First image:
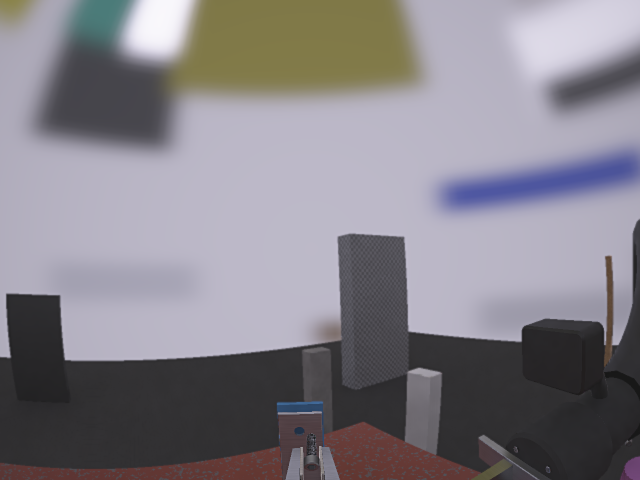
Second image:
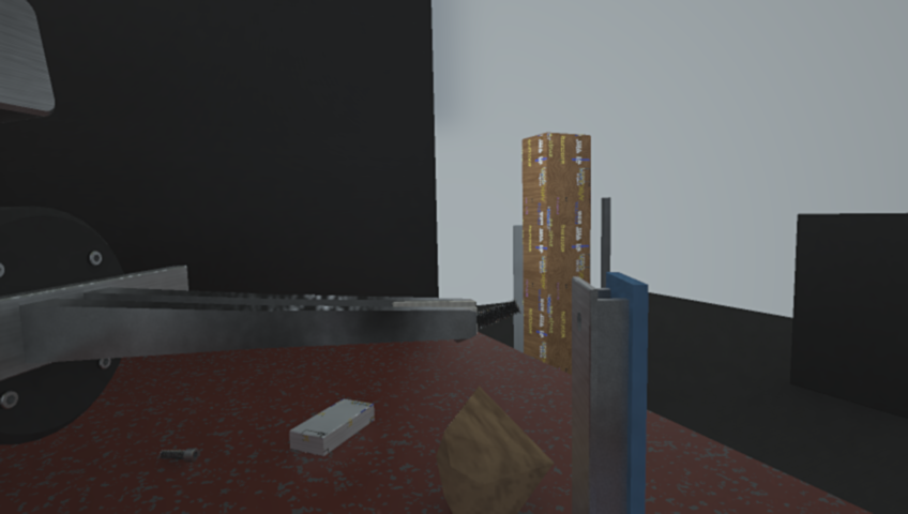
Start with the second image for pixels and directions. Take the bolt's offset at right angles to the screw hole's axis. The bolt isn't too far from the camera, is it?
No, it isn't.

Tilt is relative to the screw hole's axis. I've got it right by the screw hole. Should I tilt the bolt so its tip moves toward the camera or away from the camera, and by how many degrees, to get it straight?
Tip away from the camera, 6°

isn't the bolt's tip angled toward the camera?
yes

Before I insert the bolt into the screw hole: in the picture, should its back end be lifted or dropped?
Lifted

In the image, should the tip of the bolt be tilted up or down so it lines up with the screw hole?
down

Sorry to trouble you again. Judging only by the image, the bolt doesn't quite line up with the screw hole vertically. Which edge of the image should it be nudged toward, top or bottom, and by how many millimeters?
Bottom, 5 mm

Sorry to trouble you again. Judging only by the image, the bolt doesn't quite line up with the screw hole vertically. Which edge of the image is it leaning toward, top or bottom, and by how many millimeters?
Top, 5 mm

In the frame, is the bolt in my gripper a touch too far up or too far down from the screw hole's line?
up
